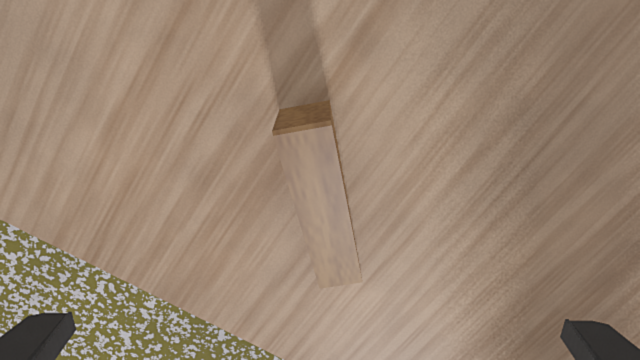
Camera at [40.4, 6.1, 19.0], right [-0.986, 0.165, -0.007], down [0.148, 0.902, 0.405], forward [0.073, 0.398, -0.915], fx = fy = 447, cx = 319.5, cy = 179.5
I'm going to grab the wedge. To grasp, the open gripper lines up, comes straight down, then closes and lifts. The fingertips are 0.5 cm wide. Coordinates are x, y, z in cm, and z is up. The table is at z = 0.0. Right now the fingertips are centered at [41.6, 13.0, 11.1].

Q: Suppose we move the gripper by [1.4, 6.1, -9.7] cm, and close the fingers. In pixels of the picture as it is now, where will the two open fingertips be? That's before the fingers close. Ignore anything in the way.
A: [199, 283] and [427, 286]

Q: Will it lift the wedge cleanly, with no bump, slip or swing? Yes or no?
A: No
